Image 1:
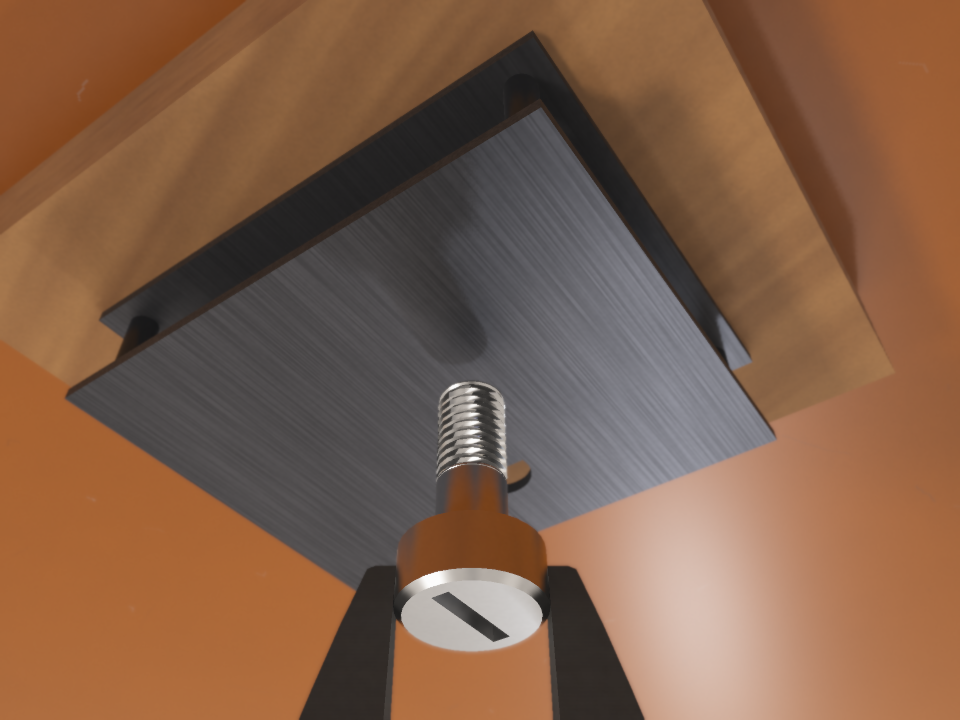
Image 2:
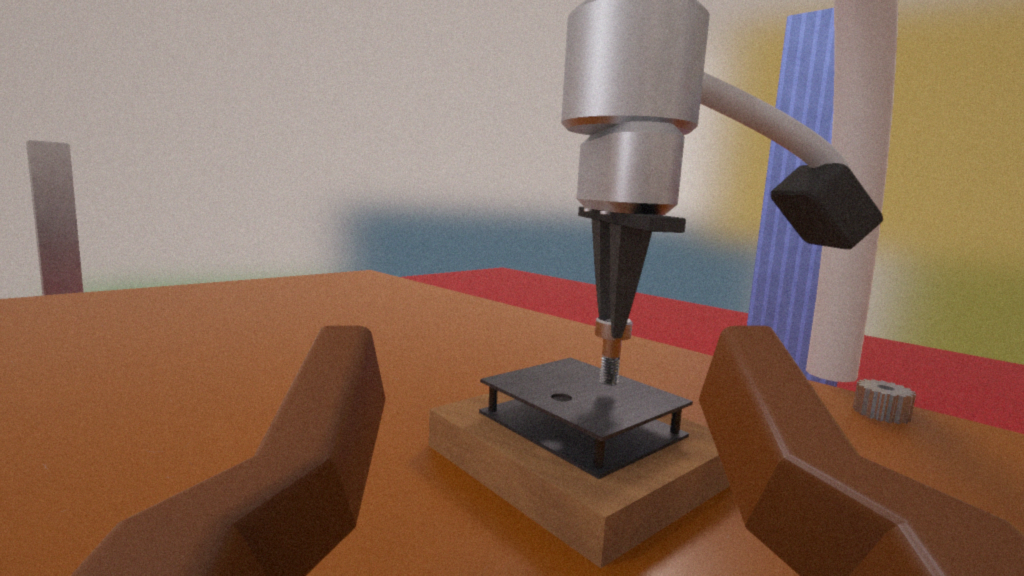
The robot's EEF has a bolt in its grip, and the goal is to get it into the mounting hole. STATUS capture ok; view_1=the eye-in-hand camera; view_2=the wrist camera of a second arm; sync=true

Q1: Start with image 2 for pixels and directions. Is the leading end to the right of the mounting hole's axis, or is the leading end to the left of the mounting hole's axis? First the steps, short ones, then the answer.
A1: Leading end at [608, 382], mounting hole at [561, 397]
Gap along the axis ≈ 6.7 mm
Pushed straight in, it lands at [607, 394]
Its miss has a component of 46.0 px to the right
Scale that way ≈ 1.9 px/mm
Offset = 46.0 / 1.9 = 24.2 mm
Answer: Right

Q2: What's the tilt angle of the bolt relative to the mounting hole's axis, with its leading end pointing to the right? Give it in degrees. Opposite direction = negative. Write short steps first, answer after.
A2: Leading end at [608, 382]
20 mm back along its center line: [611, 346]
If it were straight, that would be at [611, 346]
The difference has a component of 0.0 px to the left
At about 1.92 px/mm, that's 0.0 / 1.92 = 0.0 mm
Its back end leans asin(0.0 / 20) = 0° that way
Answer: 0

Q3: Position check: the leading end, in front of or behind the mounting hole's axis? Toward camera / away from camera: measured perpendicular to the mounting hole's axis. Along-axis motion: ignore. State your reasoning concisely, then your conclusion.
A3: Image 2: leading end at [608, 382], mounting hole at [561, 397]
Image 1: leading end at [471, 401], mounting hole at [498, 474]
Let g be the gap along the axis, d the offset away from image 2's camera, and s the offset to the right in image 2
s ≈ 24.2 mm
In image 2 it looks 10.0 mm out along the axis: 0.93 g + 0.36 d - 0.02 s = 10.0
In image 1 it looks -3.7 mm across the axis (right is positive): -0.95 d + 0.3 s = -3.7
Solving: g = 6.8 mm, d = 11.5 mm
Answer: Behind

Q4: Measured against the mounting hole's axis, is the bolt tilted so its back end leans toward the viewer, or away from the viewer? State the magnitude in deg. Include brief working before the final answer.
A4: If it were straight, the bolt would be seen about 71° from end-on
It's seen about 71° from end-on
Its back end leans 71 - 71 = 0°
Answer: 0 degrees
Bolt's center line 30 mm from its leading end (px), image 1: [471, 579]
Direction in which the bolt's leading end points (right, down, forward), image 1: [0.00, -0.71, 0.71]
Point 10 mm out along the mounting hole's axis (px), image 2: [562, 379]
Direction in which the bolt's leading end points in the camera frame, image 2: [-0.05, 0.98, 0.18]
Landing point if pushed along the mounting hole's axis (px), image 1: [471, 369]

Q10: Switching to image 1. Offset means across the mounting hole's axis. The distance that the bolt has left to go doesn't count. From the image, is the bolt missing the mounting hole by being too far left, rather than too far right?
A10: Yes

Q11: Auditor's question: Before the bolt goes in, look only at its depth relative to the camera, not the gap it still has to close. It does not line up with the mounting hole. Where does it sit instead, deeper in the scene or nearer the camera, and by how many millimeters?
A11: Nearer the camera, 26.5 mm
